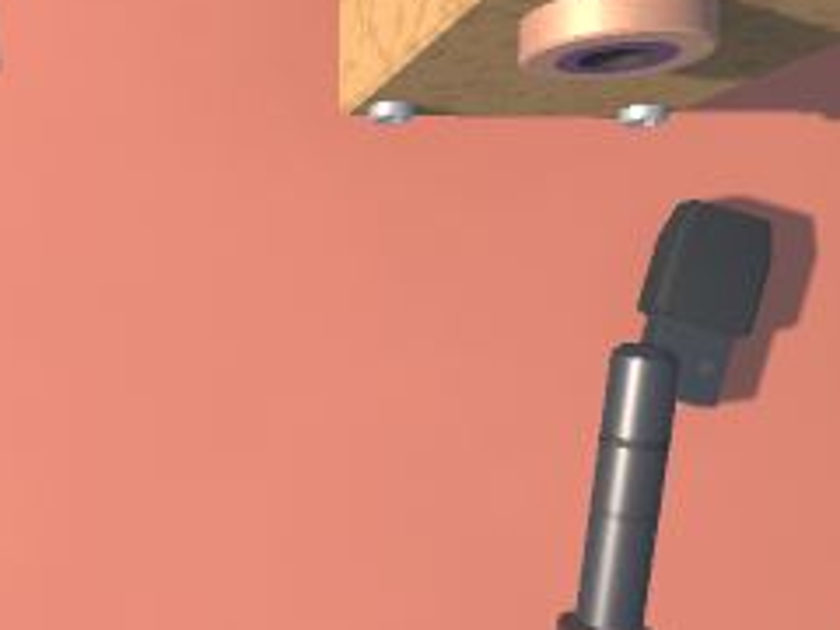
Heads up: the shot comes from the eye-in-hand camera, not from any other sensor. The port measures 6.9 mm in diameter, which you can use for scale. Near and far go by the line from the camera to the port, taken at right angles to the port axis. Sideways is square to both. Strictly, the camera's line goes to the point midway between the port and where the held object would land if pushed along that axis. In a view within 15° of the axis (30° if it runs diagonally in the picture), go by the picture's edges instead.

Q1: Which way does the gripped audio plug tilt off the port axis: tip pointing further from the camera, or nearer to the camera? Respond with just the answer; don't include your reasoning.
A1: nearer
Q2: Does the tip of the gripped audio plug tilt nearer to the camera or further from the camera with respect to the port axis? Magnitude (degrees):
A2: 9.4° nearer
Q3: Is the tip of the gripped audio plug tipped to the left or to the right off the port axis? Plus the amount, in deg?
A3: 6.8° right
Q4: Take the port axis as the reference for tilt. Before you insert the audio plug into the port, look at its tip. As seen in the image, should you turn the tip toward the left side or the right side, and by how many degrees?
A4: The left side, 6.8 degrees
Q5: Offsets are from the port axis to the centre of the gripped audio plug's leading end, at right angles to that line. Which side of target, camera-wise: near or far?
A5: Far.
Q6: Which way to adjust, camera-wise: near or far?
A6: Near.
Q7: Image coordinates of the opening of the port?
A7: (615, 58)
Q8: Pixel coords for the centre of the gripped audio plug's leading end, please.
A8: (647, 346)
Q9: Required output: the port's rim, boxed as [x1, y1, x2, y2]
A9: [577, 47, 654, 67]
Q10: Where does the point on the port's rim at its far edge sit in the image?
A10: (616, 67)
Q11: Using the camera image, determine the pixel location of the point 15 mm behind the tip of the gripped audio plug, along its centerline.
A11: (627, 490)
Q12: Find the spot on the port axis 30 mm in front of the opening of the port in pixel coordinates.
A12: (615, 359)
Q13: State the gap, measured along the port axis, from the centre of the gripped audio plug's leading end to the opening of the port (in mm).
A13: 29
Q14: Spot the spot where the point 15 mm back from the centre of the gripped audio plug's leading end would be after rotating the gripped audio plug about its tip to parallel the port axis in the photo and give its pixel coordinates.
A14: (647, 497)
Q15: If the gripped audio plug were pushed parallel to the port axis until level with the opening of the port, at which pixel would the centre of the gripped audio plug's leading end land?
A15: (647, 60)
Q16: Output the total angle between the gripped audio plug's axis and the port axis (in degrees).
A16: 11.6
